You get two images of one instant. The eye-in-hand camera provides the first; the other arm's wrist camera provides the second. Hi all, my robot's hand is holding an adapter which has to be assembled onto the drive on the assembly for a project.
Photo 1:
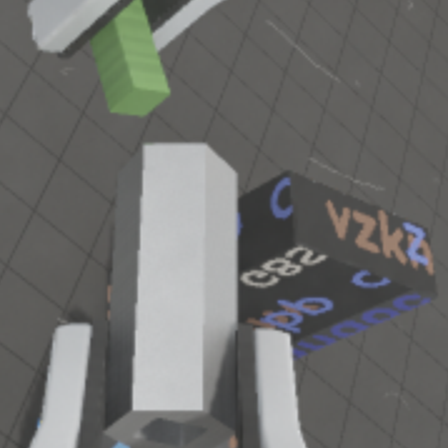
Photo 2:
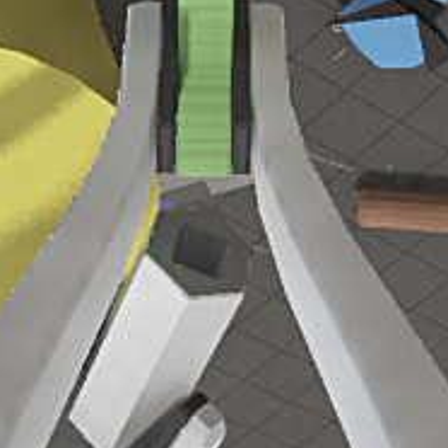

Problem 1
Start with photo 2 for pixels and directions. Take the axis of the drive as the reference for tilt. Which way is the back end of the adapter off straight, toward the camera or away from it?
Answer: Away from the camera, by 4°.
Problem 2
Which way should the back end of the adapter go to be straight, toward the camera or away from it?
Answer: Toward the camera, by 4°.
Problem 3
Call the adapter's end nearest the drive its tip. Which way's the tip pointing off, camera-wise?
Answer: Toward the camera.
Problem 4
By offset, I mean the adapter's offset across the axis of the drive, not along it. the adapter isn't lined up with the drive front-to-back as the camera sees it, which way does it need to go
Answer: back, away from the camera
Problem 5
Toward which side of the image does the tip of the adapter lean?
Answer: Right
